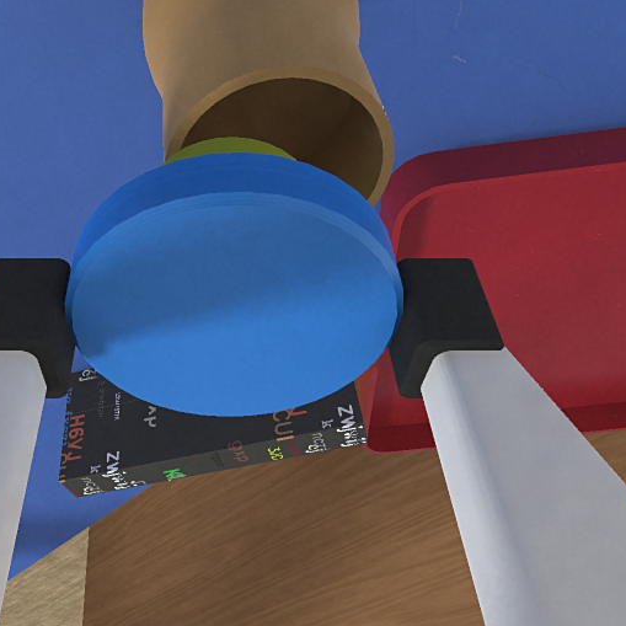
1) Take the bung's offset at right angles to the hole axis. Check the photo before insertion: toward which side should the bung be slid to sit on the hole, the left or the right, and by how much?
The right, 8.4 mm
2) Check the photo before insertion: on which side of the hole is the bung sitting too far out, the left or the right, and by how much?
The left, 8.4 mm
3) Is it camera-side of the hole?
No.
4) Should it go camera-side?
Yes.
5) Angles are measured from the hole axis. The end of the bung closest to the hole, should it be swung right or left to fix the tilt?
It should be swung left.
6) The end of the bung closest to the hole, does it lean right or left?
It leans right.
